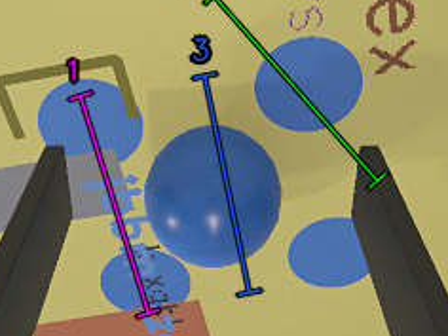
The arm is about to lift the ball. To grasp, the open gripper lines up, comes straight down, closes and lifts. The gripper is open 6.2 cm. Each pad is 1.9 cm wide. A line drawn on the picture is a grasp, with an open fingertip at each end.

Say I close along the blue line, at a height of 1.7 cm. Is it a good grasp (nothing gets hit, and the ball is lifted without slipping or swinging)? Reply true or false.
true
